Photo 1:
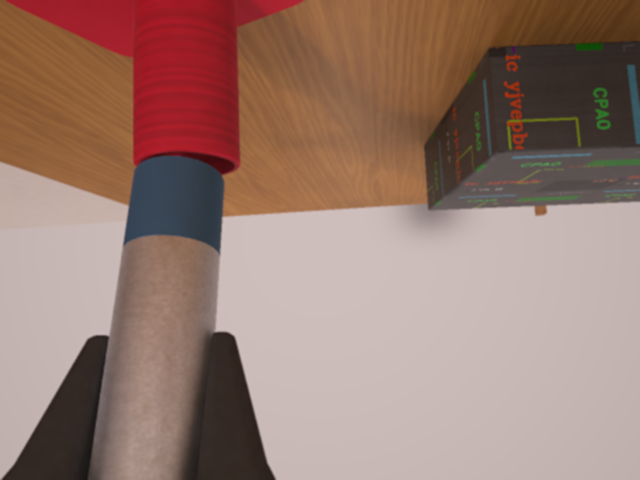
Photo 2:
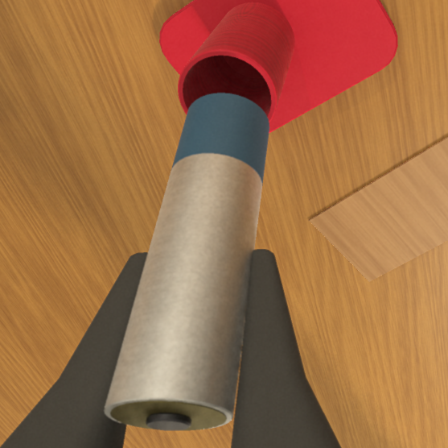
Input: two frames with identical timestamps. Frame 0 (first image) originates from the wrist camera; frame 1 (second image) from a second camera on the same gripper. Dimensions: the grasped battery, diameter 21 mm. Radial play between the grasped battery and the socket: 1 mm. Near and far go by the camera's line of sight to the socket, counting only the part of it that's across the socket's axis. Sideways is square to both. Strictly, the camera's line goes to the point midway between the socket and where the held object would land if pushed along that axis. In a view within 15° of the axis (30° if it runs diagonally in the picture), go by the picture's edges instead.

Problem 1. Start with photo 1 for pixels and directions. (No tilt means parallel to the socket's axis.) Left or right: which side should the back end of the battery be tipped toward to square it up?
Right
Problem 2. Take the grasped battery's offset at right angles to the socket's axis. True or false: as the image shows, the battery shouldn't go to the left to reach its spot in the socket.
True
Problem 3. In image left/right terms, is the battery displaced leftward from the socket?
Yes
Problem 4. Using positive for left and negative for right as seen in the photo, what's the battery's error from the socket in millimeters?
+1.9 mm
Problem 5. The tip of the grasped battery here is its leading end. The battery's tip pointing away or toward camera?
away
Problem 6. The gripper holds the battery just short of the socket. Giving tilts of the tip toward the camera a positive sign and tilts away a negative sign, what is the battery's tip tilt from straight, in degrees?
-18°
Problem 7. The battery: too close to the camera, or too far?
Too close
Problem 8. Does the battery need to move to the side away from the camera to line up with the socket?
Yes
